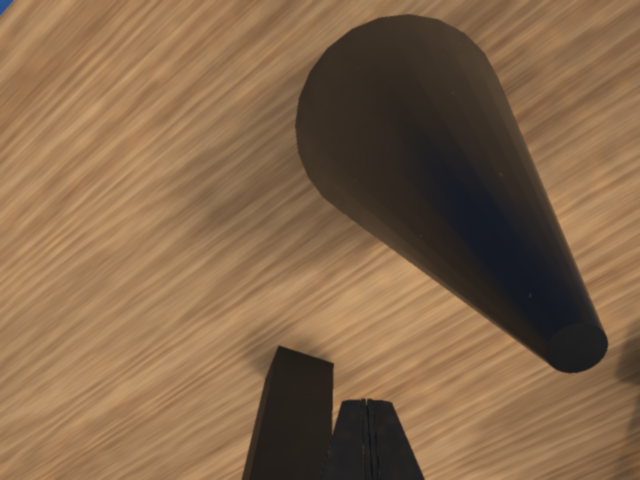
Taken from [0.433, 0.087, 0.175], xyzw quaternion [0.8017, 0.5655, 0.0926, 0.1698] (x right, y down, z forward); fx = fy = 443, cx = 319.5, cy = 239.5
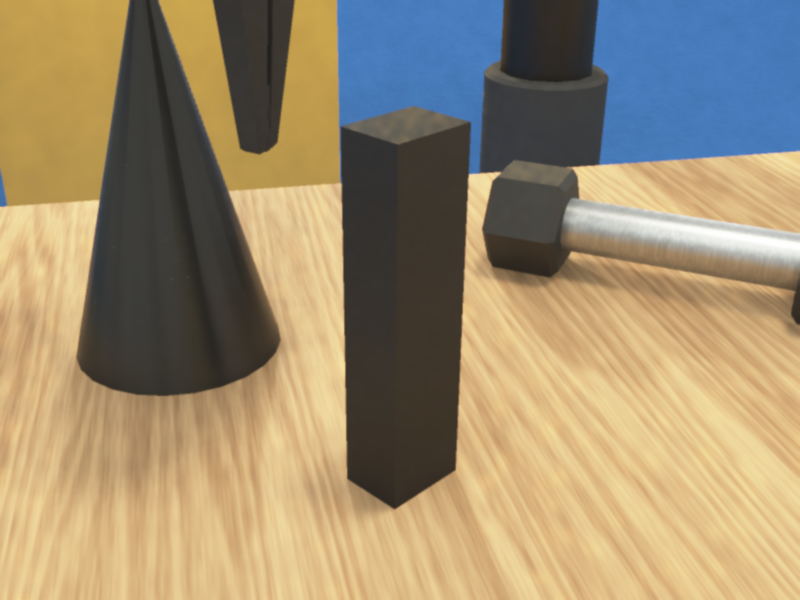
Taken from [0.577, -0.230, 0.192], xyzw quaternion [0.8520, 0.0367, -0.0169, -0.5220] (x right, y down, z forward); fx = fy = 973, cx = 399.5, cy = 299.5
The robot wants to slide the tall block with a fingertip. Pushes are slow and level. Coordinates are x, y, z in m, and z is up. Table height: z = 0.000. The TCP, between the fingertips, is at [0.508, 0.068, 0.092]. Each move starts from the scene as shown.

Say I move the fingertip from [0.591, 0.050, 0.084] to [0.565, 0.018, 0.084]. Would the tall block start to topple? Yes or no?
Yes

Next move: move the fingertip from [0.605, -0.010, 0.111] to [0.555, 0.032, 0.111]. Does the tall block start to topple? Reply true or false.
true
